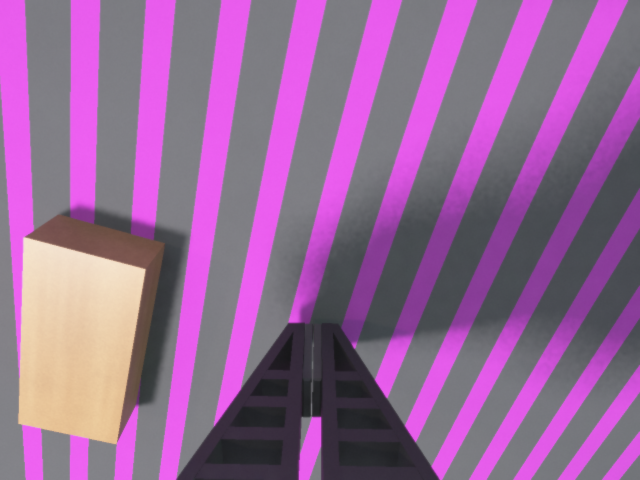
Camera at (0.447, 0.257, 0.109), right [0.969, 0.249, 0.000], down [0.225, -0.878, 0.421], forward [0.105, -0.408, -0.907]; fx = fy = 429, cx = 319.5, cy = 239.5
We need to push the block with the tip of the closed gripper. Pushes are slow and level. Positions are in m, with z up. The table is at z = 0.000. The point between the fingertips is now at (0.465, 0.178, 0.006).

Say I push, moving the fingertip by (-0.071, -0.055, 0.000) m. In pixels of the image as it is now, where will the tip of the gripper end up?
(67, 426)

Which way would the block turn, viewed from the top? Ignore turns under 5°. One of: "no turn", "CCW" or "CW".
CW
